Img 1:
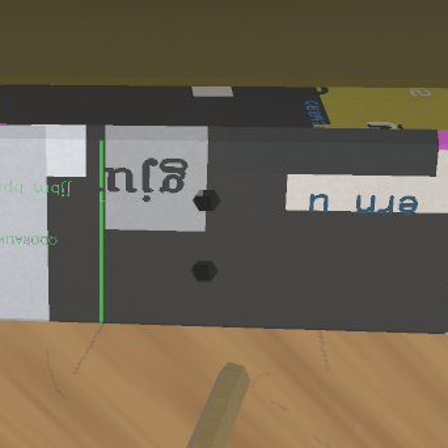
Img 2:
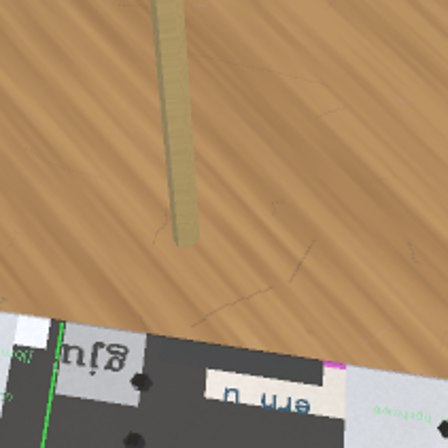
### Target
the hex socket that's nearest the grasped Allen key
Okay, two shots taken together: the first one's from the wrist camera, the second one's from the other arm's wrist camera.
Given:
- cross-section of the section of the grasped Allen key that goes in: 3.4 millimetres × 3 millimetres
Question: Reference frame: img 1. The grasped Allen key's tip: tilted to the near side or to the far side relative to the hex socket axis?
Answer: far side
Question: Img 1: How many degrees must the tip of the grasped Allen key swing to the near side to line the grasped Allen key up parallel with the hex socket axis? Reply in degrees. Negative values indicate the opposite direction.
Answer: 15.1
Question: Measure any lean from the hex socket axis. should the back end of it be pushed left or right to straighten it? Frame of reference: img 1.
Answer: right
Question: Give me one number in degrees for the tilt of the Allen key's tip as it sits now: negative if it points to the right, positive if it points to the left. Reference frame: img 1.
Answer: -14.5°
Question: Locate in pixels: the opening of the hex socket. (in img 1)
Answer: (206, 201)
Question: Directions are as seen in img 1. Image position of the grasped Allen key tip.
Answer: (235, 375)
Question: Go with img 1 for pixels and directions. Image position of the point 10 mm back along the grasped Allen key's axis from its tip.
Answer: (217, 419)
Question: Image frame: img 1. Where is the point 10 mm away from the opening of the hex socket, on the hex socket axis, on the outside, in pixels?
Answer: (213, 242)
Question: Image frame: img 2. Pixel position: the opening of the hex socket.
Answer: (141, 381)
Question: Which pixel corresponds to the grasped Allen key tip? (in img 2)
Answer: (186, 241)
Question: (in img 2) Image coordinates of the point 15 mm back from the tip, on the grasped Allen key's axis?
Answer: (177, 136)
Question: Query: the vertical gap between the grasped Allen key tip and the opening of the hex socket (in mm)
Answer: 35.0
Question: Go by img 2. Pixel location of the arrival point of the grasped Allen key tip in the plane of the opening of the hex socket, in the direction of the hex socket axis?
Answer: (139, 384)
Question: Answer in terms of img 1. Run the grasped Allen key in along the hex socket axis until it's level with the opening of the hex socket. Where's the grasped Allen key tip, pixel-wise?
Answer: (205, 204)
